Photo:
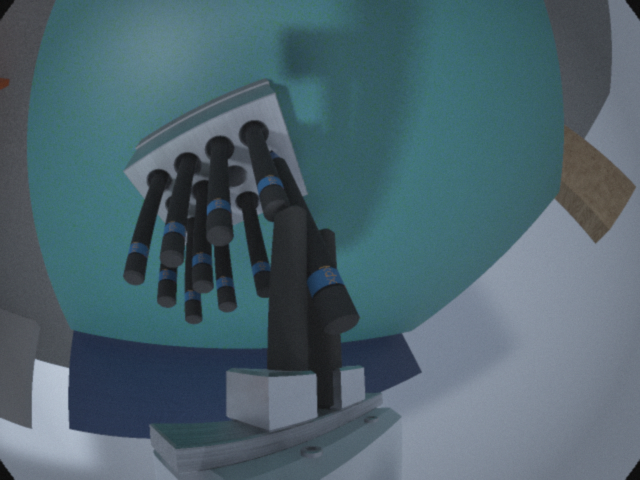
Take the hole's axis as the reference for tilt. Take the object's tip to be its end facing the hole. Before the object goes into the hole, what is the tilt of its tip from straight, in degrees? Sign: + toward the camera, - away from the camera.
-2°

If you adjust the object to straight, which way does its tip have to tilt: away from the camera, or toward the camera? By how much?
Toward the camera, 2 degrees

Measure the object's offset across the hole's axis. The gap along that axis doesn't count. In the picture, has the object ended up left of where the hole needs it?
No

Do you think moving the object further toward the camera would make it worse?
Yes
